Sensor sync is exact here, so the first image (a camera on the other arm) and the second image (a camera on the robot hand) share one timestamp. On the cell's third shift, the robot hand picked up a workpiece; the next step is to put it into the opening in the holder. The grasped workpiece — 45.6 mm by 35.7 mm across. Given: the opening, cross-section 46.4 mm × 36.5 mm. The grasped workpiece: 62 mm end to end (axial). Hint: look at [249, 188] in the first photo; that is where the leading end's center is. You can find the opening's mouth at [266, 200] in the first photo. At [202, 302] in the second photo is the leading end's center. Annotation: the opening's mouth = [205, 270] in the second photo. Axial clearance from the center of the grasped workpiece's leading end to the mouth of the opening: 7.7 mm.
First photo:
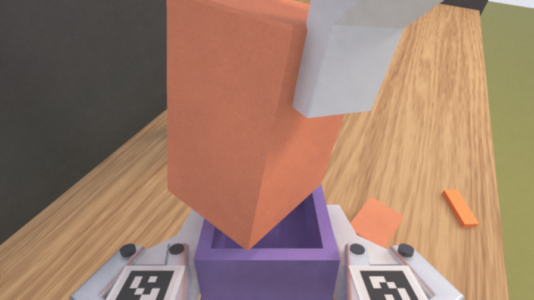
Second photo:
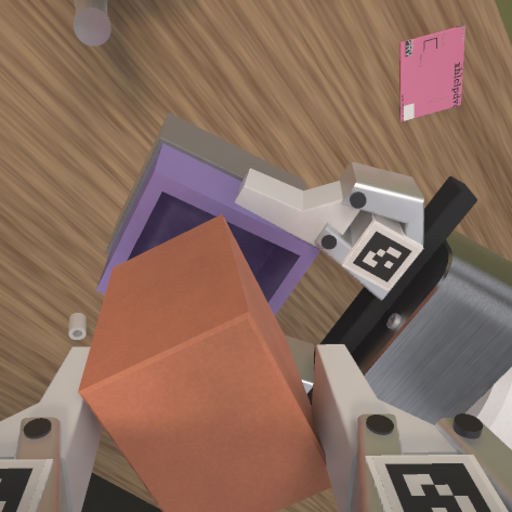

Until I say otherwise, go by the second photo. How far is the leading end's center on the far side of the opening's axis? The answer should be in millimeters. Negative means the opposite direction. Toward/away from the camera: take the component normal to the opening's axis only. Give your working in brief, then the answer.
The second photo: leading end at [202, 302], opening at [205, 270]
The first photo: leading end at [249, 188], opening at [266, 200]
Let g be the gap along the axis, d the offset away from the second photo's camera, and s the offset to the right in the second photo
s ≈ -0.6 mm
In the second photo it looks 9.7 mm out along the axis: 0.53 g + 0.85 d = 9.7
In the first photo it looks 4.4 mm out along the axis: 0.75 g - 0.27 d - 0.6 s = 4.4
Solving: g = 7.8 mm, d = 6.6 mm
Final answer: 6.6

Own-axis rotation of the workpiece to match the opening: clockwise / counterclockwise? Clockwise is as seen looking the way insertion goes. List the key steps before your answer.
Across its leading end, its midline runs from [152, 326] to [252, 278]
Matched to the opening, that would run from [177, 347] to [227, 255]
So it's rolled about 37° clockwise
Final answer: Counterclockwise

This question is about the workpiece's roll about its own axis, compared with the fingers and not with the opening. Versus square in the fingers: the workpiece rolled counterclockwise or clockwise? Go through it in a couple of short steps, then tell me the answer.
Across its leading end, its midline runs from [152, 326] to [252, 278]
Square in the fingers, that would run from [145, 304] to [257, 301]
So it's rolled about 26° counterclockwise
Final answer: Counterclockwise

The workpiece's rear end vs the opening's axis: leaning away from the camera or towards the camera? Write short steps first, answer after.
If it were straight, the workpiece would be seen about 35° from end-on
It's seen about 26° from end-on
Its rear end leans 35 - 26 = 9° towards the camera, so its leading end points away from the camera
Final answer: Towards
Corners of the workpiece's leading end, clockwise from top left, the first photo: [170, 192], [251, 149], [317, 185], [246, 249]
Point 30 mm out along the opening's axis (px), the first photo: [266, 132]
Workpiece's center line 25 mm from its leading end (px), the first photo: [260, 129]
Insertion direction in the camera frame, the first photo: [0.00, 0.85, 0.53]
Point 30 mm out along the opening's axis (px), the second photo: [202, 331]
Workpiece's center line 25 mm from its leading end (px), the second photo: [206, 345]
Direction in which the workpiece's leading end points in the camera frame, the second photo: [-0.06, -0.34, 0.94]
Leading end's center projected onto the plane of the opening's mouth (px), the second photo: [202, 288]
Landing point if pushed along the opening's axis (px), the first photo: [250, 204]
